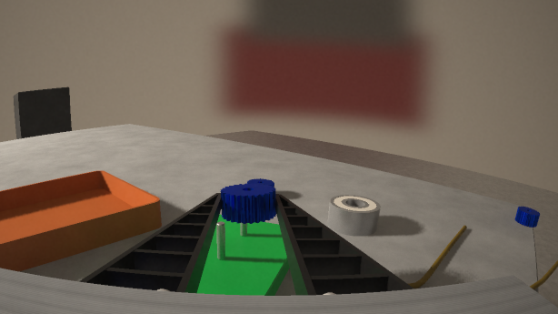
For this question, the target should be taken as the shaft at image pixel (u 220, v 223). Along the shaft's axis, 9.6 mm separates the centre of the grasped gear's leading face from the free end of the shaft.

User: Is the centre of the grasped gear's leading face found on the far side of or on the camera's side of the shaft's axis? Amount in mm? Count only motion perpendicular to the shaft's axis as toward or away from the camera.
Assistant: 10.3 mm to the camera's side

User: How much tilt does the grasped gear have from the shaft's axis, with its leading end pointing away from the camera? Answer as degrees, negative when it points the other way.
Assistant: -4

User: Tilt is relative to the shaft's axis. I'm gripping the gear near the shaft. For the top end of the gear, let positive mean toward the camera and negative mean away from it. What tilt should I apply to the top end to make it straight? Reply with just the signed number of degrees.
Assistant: 4

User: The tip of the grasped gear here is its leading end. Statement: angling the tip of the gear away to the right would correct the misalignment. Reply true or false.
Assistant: false

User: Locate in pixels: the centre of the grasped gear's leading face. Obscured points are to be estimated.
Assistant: (248, 214)

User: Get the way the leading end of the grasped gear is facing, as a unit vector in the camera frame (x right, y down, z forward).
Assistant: [0.03, 0.98, 0.22]

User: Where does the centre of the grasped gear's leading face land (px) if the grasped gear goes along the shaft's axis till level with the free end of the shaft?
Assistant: (248, 230)

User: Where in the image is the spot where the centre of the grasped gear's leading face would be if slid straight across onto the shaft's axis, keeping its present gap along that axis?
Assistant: (220, 208)
